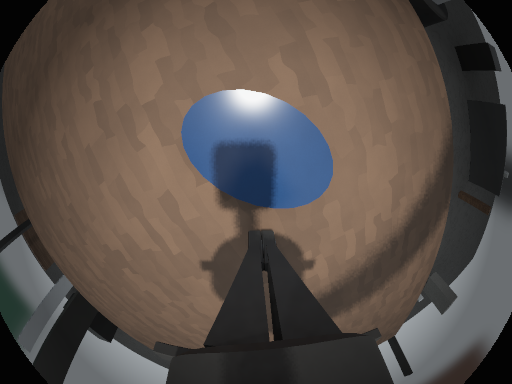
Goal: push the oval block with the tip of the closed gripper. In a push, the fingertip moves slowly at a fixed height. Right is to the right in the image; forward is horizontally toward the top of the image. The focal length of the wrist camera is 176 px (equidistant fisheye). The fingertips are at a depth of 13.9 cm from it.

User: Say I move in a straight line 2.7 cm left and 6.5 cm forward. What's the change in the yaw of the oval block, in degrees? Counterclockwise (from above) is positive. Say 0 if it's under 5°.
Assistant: -27
